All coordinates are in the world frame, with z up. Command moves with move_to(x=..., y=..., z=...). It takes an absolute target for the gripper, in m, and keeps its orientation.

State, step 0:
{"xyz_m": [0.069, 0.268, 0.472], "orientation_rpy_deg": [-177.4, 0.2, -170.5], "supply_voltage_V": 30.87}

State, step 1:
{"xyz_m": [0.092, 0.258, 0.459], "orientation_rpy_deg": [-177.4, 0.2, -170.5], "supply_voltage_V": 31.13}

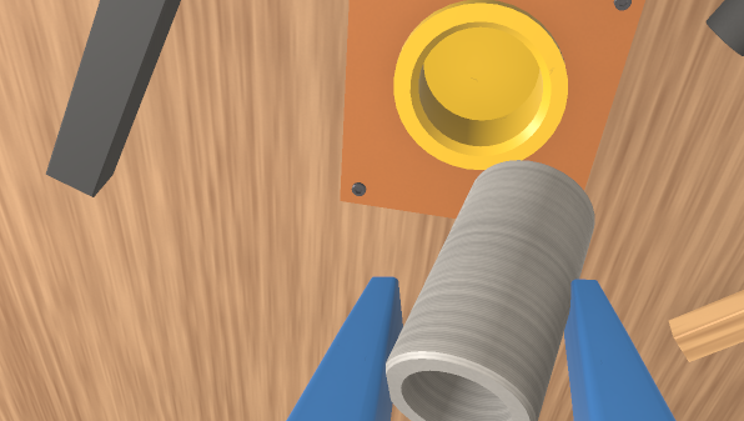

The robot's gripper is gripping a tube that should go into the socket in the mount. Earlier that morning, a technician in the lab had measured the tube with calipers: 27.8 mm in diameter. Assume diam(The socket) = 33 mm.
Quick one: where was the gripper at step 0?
[0.069, 0.268, 0.472]
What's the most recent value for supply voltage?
31.13 V
